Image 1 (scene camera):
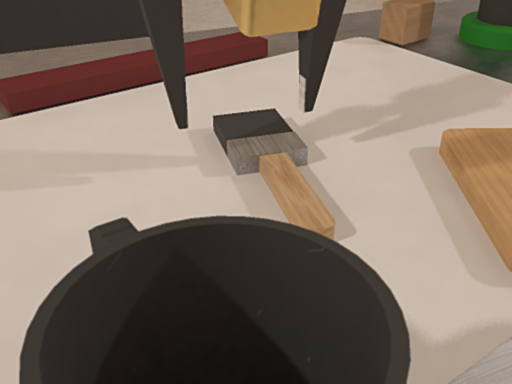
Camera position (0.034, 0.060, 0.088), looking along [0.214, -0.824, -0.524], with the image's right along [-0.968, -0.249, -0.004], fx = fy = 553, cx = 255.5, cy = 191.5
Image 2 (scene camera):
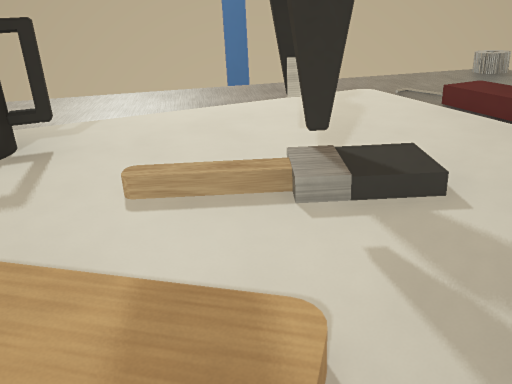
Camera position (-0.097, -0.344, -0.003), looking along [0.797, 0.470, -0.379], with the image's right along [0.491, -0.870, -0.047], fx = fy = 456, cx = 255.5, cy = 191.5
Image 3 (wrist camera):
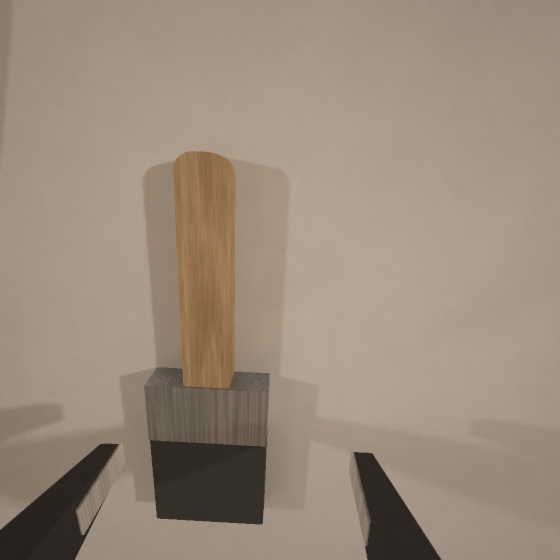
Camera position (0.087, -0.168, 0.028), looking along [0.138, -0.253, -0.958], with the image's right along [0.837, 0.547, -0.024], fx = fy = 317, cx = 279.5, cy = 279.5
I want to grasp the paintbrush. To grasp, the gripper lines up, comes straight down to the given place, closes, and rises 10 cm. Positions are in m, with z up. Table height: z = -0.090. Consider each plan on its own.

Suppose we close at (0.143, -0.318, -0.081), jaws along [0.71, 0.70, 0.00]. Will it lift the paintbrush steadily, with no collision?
No.

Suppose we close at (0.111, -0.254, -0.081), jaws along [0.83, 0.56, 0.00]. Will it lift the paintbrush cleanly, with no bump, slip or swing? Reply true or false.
true
